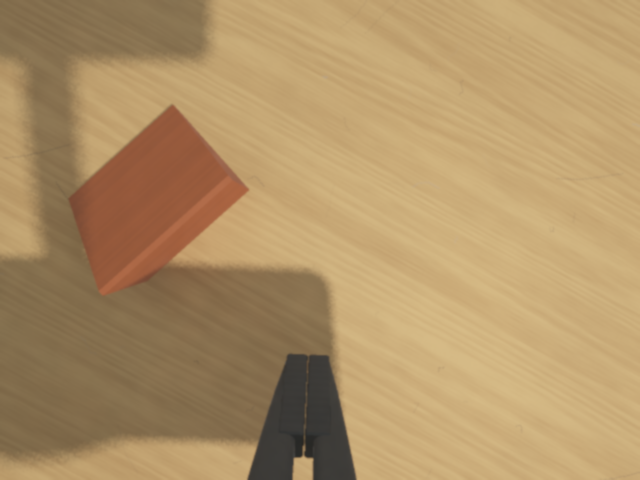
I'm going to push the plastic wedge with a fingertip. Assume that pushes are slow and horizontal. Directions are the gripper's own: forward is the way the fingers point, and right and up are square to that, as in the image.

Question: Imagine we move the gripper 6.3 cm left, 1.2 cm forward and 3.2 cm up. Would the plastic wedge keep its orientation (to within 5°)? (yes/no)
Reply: no
